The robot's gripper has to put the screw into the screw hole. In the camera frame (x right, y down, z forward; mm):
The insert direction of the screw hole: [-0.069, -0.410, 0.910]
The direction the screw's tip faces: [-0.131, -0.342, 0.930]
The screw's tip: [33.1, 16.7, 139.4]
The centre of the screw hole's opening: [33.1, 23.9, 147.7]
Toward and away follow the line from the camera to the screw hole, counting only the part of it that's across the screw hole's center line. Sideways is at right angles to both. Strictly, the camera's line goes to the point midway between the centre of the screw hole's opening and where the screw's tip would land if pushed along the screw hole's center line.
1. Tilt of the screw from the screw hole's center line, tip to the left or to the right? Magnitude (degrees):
left, 5°

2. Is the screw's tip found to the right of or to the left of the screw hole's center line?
right

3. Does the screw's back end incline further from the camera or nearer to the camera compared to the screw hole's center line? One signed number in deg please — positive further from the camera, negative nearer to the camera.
-2

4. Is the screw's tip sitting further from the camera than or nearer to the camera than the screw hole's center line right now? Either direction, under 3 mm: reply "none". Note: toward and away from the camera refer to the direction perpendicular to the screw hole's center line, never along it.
nearer
